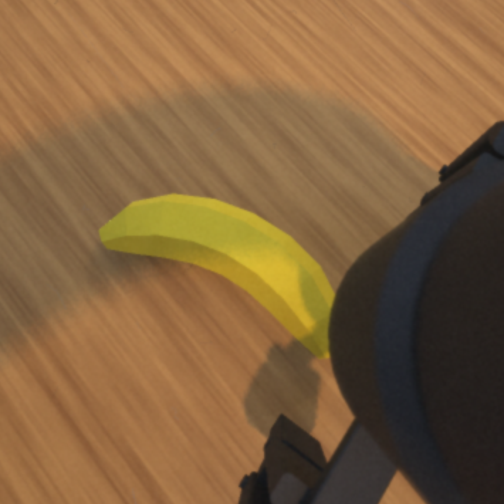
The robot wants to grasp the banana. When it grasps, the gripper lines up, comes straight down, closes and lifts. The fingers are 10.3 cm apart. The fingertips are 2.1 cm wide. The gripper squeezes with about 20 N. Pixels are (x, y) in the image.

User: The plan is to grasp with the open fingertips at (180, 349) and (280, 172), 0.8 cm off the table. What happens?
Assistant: It's held firmly, and lifts cleanly.
